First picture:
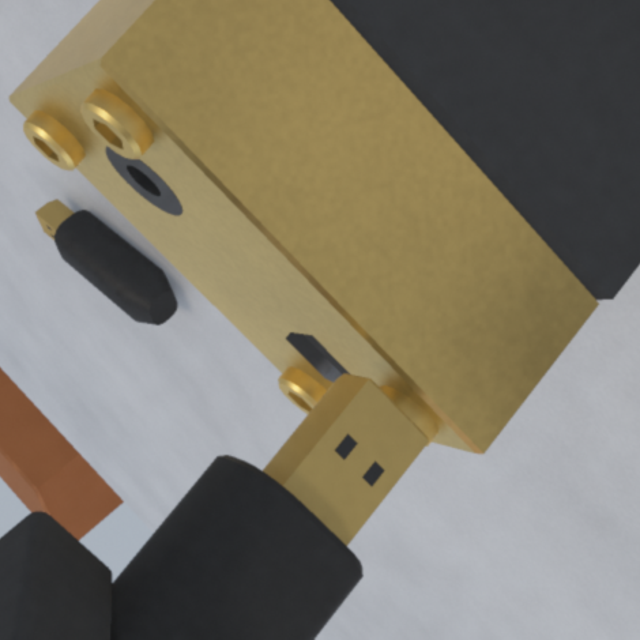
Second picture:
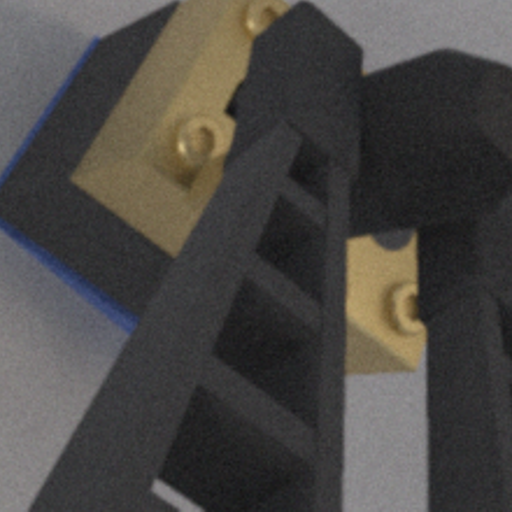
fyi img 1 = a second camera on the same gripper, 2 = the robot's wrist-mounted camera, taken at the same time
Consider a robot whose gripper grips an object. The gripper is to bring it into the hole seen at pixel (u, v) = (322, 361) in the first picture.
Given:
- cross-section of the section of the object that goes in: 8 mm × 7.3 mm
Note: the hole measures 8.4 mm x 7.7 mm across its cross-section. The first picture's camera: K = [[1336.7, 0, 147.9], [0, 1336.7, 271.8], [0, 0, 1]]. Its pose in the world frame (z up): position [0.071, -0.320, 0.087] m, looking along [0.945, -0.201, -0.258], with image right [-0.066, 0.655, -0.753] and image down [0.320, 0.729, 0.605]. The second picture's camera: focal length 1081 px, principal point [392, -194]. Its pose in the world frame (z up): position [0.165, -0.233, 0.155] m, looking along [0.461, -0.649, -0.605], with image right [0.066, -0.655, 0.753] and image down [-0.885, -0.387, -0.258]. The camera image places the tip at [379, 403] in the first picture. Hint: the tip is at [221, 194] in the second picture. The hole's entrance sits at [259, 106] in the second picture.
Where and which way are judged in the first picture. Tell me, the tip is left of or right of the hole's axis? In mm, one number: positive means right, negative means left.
6.3

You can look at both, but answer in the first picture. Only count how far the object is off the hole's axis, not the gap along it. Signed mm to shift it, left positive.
6.3 mm

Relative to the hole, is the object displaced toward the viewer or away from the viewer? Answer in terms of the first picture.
Toward the viewer

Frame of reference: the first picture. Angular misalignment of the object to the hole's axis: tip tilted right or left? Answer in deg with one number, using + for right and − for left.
0.0

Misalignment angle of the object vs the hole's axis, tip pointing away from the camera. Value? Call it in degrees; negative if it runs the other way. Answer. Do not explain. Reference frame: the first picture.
0.1
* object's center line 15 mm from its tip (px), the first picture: [270, 538]
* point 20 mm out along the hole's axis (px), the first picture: [190, 522]
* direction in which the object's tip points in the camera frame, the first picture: [0.64, -0.74, 0.22]
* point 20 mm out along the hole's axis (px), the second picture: [354, 73]
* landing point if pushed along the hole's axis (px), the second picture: [208, 198]
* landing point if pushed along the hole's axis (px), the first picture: [399, 378]
